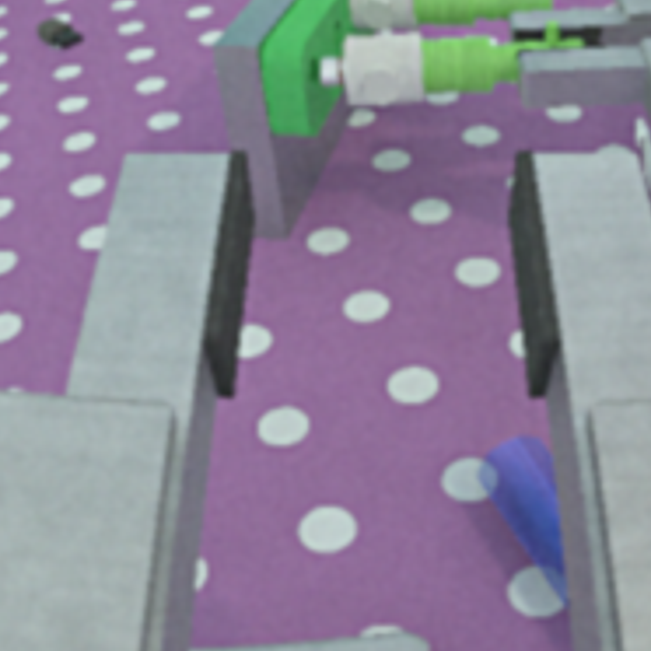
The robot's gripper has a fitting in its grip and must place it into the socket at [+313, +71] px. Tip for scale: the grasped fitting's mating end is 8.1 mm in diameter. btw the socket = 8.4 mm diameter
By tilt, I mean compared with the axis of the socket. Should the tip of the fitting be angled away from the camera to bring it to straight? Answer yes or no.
yes

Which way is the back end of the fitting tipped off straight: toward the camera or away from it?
The back end is tipped away from the camera.

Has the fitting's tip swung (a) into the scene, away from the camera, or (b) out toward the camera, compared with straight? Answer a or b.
b

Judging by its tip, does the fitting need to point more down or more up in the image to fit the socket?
up
